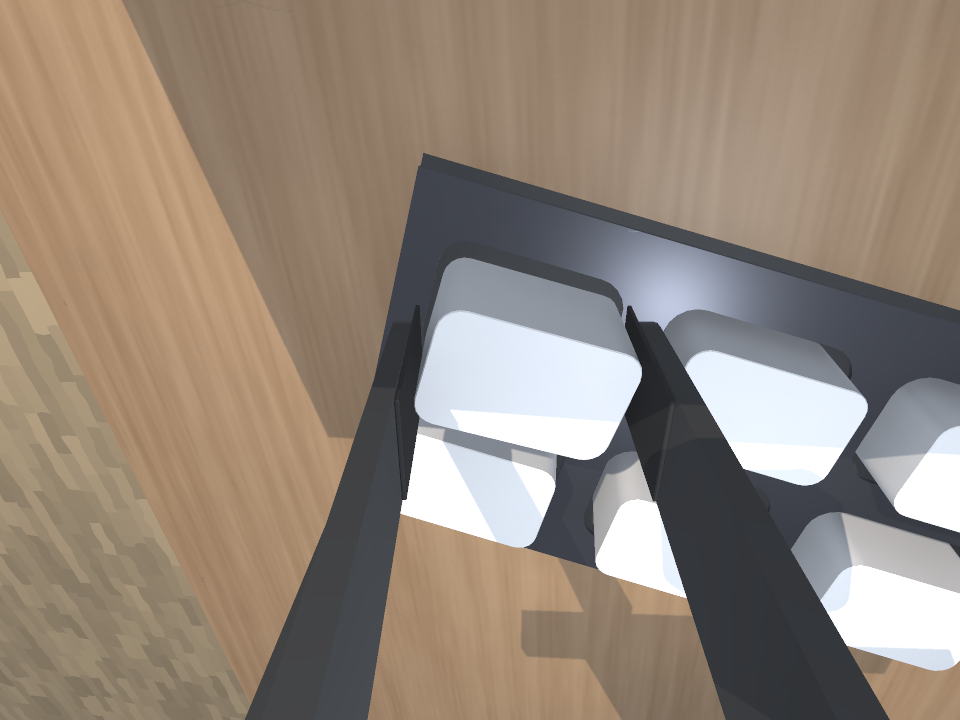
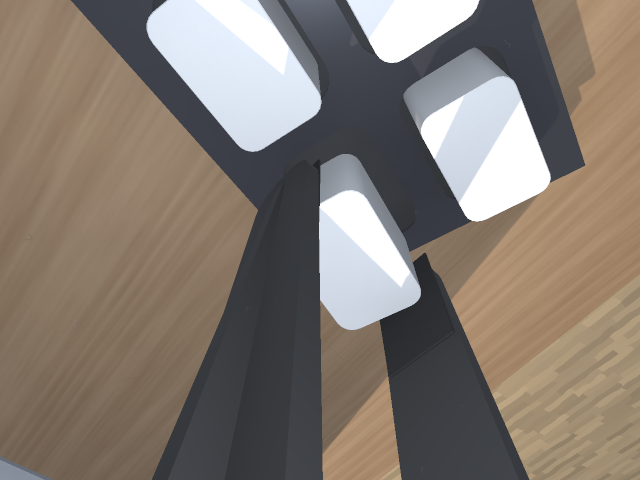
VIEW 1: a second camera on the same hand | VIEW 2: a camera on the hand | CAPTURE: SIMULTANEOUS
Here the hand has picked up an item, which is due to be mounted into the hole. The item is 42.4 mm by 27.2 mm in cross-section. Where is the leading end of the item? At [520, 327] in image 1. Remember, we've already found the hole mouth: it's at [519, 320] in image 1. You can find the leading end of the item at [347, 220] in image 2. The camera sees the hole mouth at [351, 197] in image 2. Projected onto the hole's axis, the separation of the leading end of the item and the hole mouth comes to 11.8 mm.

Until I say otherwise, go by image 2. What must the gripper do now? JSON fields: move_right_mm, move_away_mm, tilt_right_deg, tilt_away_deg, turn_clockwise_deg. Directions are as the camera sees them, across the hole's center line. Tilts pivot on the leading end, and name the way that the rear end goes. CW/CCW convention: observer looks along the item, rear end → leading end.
{"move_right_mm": 2.9, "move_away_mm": -1.2, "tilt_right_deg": 1, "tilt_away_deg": 8, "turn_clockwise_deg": -2}
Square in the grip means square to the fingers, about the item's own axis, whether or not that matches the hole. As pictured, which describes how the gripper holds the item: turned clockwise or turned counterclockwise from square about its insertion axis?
It's held turned clockwise from square.
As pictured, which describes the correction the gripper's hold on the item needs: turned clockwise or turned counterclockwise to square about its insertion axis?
It needs to be turned counterclockwise.
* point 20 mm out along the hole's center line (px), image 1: [513, 353]
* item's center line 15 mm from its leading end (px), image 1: [523, 358]
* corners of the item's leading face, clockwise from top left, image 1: [449, 251], [624, 301], [582, 394], [420, 352]
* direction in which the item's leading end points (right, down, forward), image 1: [0.01, -0.50, 0.87]
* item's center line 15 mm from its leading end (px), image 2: [349, 243]
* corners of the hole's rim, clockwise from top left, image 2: [272, 170], [358, 117], [424, 221], [346, 261]
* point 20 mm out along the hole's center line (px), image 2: [357, 231]
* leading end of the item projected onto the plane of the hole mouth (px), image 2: [344, 201]
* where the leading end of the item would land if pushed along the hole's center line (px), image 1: [523, 309]
